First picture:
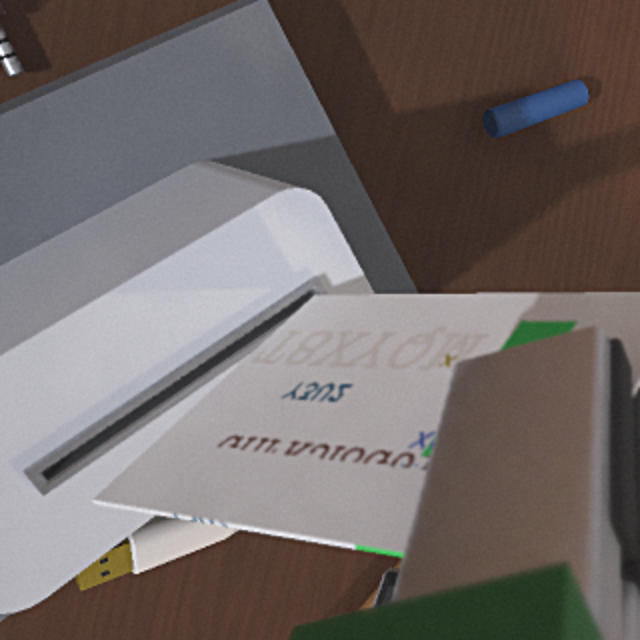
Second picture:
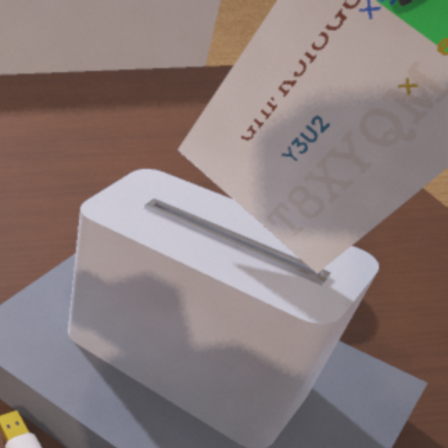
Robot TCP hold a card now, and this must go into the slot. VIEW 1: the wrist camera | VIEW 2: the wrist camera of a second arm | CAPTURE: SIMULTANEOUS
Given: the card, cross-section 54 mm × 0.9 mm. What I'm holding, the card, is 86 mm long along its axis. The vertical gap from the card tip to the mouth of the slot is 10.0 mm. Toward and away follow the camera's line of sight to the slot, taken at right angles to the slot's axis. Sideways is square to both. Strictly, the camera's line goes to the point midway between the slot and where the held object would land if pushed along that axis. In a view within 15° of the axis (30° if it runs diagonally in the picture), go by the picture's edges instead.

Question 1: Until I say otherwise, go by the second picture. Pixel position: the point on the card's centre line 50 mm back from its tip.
(382, 57)

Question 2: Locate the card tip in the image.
(245, 209)

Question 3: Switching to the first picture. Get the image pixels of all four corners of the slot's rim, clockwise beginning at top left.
(42, 472), (313, 289), (318, 297), (49, 480)

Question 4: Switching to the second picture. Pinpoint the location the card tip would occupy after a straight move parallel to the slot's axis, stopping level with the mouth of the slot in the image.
(235, 237)

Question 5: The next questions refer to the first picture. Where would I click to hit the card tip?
(218, 385)

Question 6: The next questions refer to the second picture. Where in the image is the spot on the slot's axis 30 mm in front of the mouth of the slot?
(260, 142)

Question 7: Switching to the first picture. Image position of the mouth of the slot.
(193, 376)

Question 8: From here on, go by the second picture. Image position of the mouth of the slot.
(230, 235)

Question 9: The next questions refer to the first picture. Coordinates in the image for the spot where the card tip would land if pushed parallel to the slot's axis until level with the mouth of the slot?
(201, 371)

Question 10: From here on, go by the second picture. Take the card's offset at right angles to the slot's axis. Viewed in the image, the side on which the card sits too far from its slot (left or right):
Right

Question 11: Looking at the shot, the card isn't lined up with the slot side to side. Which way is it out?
Right

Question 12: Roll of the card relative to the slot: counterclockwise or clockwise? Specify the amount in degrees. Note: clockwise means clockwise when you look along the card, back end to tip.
clockwise, 1°

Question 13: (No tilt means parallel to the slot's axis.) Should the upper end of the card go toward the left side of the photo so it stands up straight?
Yes

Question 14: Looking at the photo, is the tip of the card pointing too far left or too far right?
It's pointing too far left.

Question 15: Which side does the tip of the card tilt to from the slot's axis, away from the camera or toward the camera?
away

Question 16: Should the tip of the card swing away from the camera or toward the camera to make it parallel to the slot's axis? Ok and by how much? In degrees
toward, 8°

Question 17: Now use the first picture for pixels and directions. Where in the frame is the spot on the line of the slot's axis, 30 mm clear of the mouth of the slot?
(250, 426)

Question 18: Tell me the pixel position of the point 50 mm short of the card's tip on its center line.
(426, 398)

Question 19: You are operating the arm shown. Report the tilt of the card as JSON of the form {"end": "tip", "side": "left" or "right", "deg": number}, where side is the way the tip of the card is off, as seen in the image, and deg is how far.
{"end": "tip", "side": "left", "deg": 20}

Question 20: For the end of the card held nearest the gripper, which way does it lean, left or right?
right
